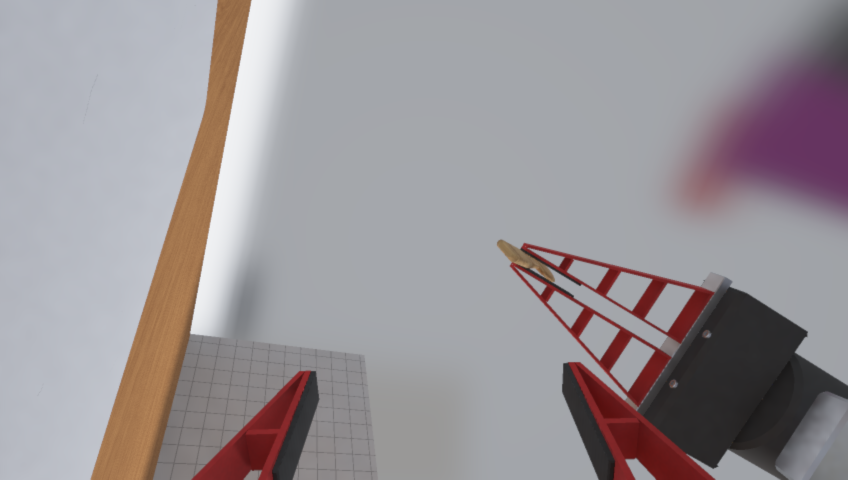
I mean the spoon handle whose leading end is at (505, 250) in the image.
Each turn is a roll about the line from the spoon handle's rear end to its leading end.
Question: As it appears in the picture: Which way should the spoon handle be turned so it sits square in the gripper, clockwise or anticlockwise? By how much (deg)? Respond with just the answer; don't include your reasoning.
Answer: anticlockwise, 16°
